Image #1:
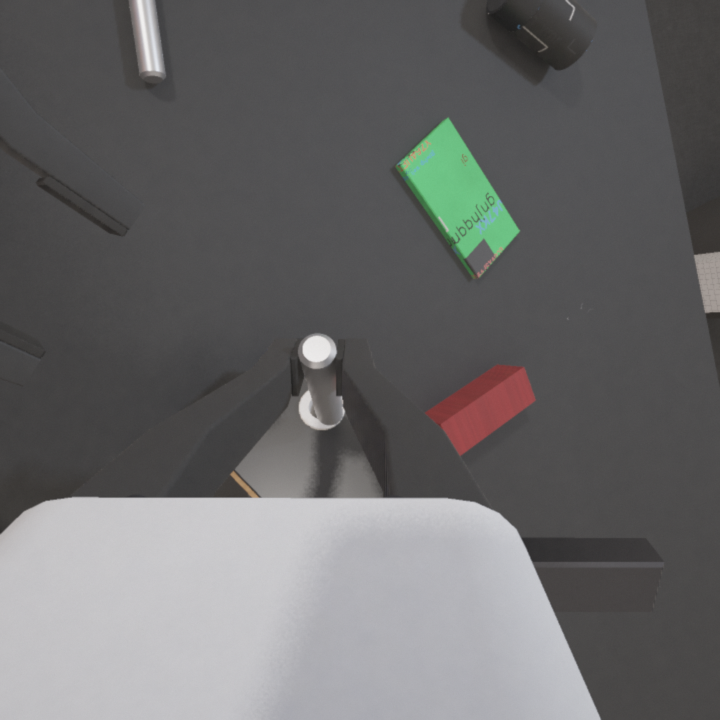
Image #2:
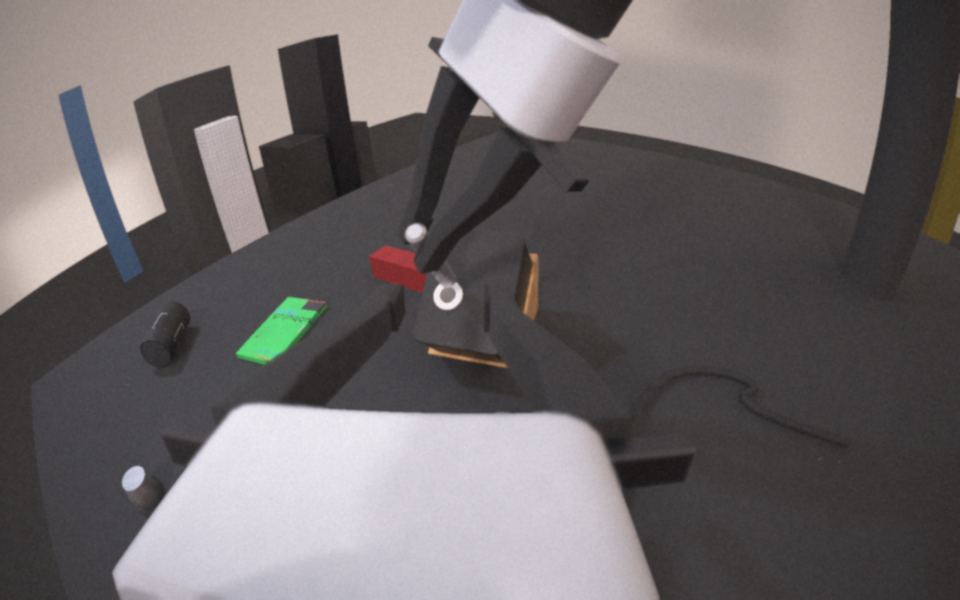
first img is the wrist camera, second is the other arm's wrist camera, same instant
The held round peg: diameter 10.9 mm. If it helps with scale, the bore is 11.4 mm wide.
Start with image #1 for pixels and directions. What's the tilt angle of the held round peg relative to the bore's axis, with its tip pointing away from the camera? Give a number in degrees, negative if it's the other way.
4

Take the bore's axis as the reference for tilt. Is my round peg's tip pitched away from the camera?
Yes.

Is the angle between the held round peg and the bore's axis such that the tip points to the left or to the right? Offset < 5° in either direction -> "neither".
neither

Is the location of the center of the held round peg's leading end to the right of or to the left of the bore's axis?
right

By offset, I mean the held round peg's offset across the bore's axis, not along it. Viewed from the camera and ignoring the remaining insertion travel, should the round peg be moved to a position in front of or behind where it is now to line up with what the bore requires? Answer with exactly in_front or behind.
behind

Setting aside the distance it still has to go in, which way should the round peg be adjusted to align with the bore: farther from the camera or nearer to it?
Farther
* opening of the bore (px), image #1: [321, 406]
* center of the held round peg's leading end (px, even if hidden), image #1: [329, 413]
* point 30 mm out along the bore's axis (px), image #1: [316, 378]
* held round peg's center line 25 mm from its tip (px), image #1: [326, 394]
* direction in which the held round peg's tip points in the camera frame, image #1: [0.00, 0.36, 0.93]
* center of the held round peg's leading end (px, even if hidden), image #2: [448, 280]
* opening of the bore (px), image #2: [447, 294]
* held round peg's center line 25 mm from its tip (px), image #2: [437, 265]
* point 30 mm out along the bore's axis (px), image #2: [431, 280]
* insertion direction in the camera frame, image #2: [0.25, 0.28, 0.93]
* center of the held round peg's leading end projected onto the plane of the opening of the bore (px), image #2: [452, 285]
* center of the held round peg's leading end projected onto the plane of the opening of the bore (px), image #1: [330, 420]

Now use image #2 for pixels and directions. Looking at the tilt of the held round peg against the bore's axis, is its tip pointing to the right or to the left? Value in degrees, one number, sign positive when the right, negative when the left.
-4

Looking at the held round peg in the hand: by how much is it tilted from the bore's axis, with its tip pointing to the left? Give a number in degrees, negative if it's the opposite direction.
4

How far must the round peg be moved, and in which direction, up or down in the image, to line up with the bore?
6.5 mm down
